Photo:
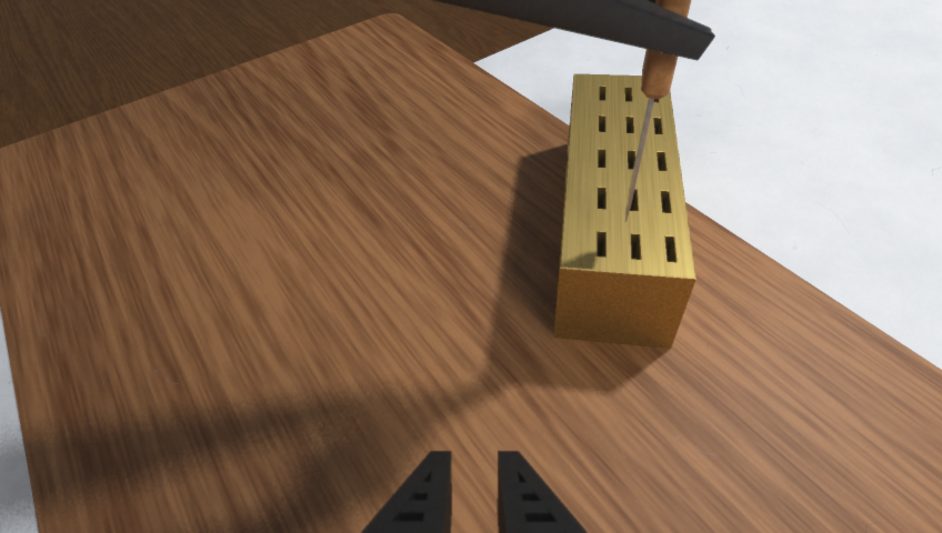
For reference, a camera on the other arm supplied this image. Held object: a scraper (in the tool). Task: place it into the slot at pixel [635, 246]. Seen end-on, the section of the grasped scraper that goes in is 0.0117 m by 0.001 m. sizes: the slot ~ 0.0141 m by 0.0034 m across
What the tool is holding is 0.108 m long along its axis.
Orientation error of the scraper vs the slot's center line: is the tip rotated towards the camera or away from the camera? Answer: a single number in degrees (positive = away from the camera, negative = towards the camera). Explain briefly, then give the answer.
Tip at [626, 215]
50 mm back along its center line: [653, 88]
If it were straight, that would be at [649, 98]
The difference has a component of 11.1 px away from the camera
At about 1.71 px/mm, that's 11.1 / 1.71 = 6.5 mm
Its top leans asin(6.5 / 50) = 7° that way, so its tip points towards the camera
So: -7
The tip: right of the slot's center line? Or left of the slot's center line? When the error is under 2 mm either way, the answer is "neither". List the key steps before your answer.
Tip at [626, 215], slot at [635, 246]
Gap along the axis ≈ 16.3 mm
Pushed straight in, it lands at [620, 245]
Its miss has a component of 15.3 px left
Scale that way ≈ 2.6 px/mm
Offset = 15.3 / 2.6 = 5.9 mm
So: left
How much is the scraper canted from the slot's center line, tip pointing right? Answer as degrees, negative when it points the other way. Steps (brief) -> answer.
Tip at [626, 215]
50 mm back along its center line: [653, 88]
If it were straight, that would be at [649, 98]
The difference has a component of 2.1 px right
At about 3.27 px/mm, that's 2.1 / 3.27 = 0.6 mm
Its top leans asin(0.6 / 50) = 1° that way, so its tip points left
So: -1
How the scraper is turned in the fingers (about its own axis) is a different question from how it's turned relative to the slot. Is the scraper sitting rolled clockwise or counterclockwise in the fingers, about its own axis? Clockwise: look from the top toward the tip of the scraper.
clockwise
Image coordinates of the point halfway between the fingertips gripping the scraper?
[684, 21]
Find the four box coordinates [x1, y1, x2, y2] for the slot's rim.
[630, 233, 640, 259]
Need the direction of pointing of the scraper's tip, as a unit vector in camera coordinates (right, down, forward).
[0.00, 0.75, 0.66]
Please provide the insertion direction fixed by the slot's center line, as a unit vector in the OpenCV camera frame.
[0.06, 0.67, 0.74]
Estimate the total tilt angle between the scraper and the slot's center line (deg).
7
